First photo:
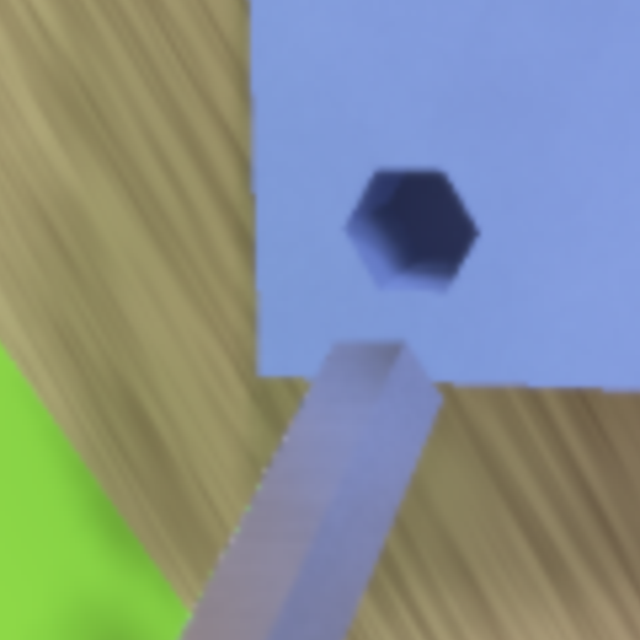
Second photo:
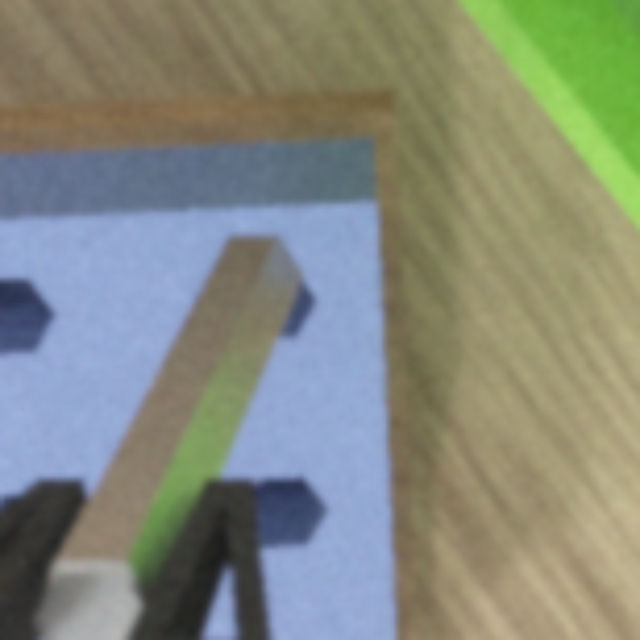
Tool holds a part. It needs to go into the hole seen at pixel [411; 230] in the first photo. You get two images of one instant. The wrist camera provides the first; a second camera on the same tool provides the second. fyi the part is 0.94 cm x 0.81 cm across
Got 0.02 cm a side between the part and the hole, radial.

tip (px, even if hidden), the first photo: (374, 395)
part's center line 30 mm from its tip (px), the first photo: (293, 569)
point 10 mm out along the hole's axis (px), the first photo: (369, 257)
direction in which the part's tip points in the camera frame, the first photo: [0.01, -0.27, 0.96]
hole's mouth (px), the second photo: (269, 302)
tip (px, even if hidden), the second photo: (256, 272)
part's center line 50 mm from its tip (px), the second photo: (152, 493)
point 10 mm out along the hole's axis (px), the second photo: (267, 348)
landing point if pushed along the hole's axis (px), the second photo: (259, 222)
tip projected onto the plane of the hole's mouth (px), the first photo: (421, 358)
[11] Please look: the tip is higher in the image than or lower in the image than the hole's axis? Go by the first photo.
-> lower
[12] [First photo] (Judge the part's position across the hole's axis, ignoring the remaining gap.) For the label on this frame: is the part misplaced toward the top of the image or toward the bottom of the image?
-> Bottom
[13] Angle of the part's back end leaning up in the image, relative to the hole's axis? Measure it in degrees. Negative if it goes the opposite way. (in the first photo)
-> -7
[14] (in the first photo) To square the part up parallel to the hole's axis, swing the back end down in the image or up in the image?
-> up
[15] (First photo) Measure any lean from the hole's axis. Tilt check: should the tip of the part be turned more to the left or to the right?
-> right
